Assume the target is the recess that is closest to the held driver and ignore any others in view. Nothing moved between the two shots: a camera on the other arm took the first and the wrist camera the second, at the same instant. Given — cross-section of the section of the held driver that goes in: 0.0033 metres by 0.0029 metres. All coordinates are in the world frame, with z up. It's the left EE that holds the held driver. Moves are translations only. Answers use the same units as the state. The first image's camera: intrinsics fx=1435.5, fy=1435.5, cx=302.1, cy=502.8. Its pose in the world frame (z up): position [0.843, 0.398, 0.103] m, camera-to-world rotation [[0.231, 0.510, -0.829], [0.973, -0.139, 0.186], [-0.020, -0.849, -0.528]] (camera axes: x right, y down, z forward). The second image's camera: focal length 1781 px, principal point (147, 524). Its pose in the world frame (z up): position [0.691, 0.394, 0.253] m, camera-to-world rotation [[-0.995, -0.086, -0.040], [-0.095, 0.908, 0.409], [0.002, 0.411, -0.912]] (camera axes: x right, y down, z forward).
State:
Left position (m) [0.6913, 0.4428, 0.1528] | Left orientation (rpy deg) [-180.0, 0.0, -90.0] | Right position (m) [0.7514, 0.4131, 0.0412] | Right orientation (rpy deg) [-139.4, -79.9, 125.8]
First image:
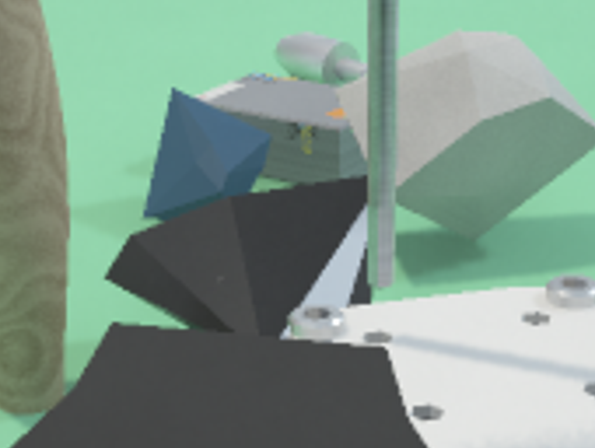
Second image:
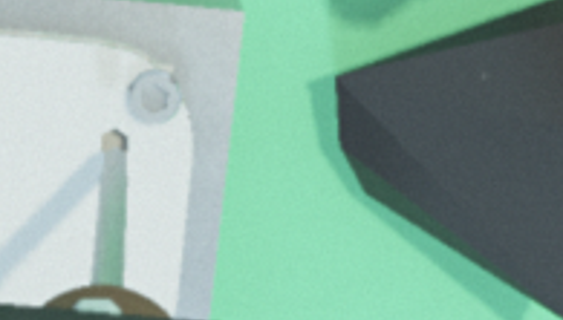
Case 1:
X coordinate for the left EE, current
0.6913 m
